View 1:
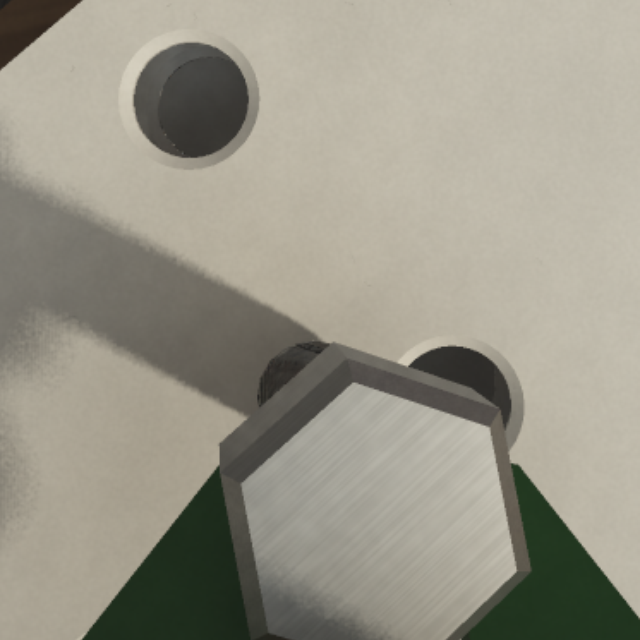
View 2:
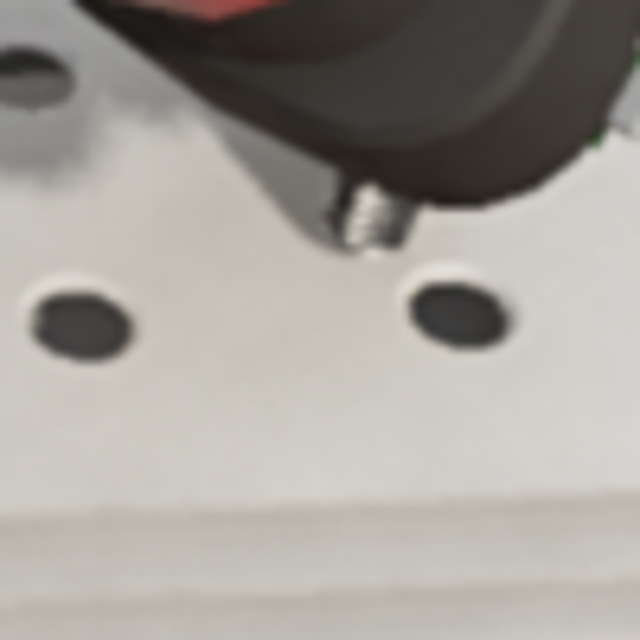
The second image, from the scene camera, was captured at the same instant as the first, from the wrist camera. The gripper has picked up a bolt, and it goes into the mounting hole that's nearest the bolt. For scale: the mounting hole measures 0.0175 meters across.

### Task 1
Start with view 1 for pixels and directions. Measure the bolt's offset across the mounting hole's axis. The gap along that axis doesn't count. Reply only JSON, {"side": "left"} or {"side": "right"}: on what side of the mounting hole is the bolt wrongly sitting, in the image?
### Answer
{"side": "left"}
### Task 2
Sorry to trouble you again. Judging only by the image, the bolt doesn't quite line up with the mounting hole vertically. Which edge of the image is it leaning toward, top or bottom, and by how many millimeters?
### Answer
Top, 2.6 mm
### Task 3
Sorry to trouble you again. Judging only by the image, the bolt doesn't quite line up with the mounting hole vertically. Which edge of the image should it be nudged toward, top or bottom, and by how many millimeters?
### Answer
Bottom, 2.6 mm
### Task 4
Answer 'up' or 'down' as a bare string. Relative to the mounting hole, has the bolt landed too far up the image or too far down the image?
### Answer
up
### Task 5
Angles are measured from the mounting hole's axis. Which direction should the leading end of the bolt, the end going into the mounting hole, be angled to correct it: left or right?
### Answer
right
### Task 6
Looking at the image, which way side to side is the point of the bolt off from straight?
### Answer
Left
